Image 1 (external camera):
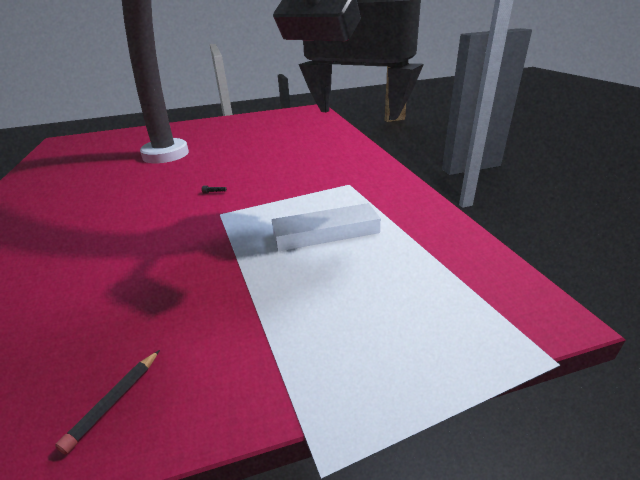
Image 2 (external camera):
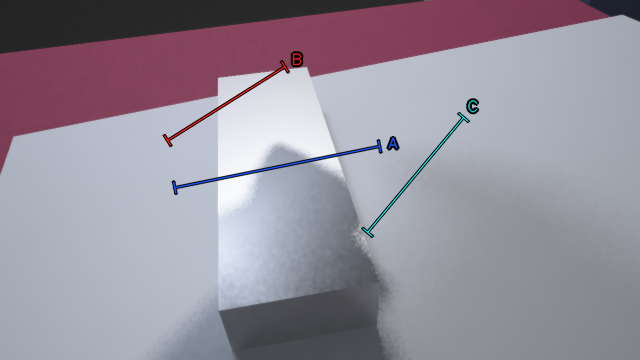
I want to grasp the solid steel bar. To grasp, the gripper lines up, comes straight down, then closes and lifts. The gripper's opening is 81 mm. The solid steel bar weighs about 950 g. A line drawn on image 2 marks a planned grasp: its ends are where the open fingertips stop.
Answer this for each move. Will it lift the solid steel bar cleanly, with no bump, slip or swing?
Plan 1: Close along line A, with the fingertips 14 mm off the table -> Yes
